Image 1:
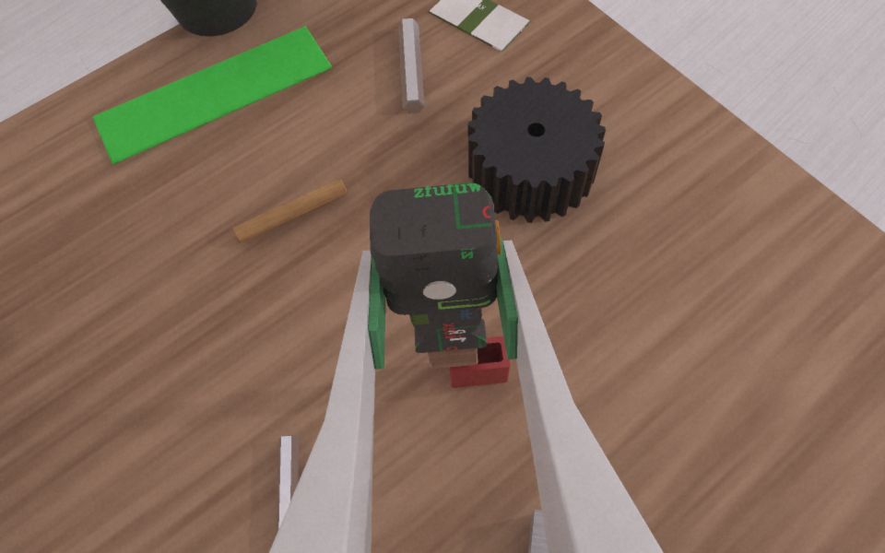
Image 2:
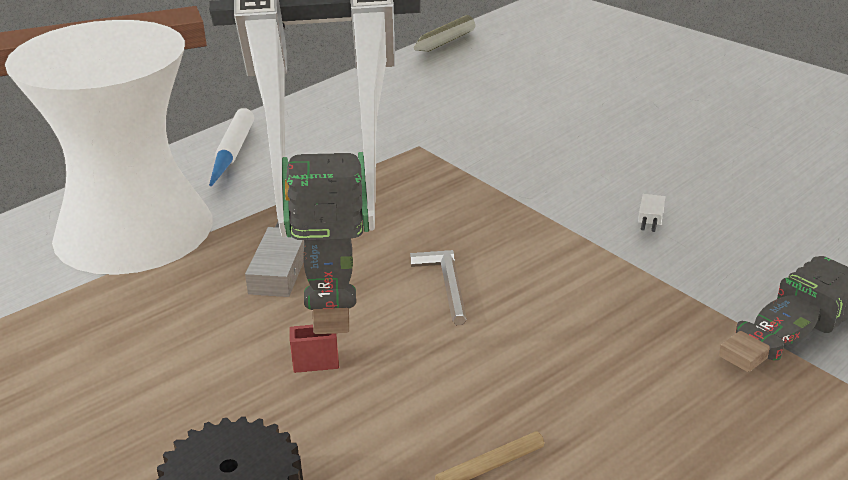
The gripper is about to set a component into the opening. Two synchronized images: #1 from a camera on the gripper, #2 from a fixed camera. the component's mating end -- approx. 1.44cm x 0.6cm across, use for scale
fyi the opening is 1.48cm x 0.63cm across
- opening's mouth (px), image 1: (478, 354)
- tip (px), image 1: (453, 358)
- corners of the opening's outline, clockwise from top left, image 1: (453, 347), (500, 342), (503, 361), (455, 366)
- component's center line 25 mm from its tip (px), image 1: (448, 323)
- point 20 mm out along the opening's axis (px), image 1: (478, 330)
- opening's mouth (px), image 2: (312, 332)
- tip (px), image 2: (331, 328)
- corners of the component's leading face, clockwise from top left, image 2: (314, 324), (348, 323), (349, 332), (314, 334)
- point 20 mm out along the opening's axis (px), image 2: (308, 291)
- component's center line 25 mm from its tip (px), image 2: (329, 279)
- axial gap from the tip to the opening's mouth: 0.5 mm
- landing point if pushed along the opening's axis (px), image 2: (331, 329)
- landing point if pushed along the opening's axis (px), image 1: (453, 358)

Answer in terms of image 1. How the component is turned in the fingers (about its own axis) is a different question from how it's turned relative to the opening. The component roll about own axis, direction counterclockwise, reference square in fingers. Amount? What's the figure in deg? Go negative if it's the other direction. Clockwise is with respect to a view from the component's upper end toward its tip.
0

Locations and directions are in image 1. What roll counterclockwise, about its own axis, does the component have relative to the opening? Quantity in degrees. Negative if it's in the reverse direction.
-2

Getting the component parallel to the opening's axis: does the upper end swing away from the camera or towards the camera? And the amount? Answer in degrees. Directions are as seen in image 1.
3° towards

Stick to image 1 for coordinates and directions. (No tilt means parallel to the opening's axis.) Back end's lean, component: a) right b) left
b

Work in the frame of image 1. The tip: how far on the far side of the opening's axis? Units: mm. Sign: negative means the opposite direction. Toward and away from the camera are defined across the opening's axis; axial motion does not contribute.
-1.2
